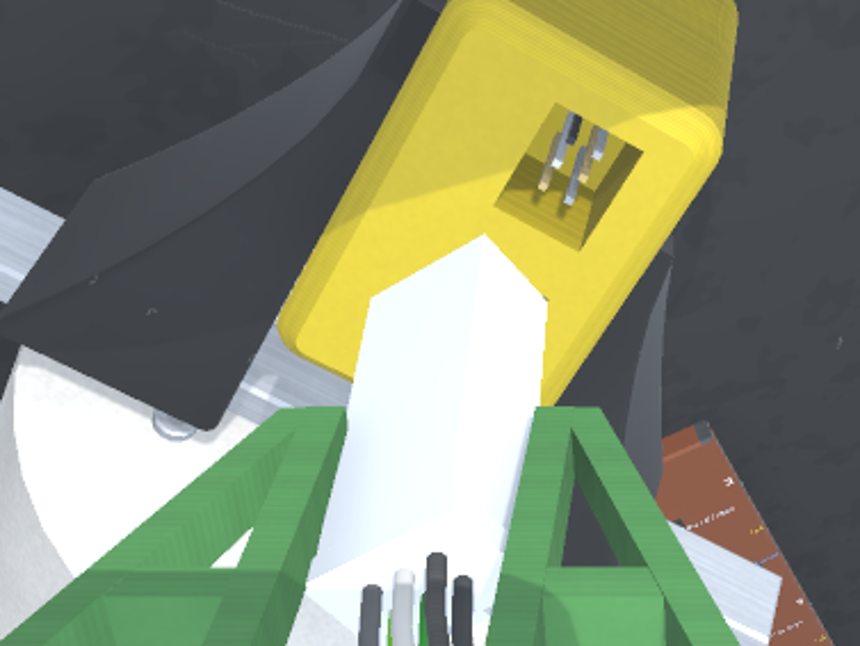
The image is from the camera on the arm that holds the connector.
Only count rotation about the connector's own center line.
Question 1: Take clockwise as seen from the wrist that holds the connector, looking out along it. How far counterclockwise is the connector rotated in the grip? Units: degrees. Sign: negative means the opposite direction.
32
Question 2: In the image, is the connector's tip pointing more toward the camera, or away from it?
away
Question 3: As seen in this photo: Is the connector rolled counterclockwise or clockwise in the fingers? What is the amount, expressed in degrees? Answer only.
32 deg counterclockwise
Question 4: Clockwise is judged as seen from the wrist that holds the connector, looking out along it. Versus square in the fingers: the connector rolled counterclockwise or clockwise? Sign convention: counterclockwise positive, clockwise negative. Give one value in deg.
32
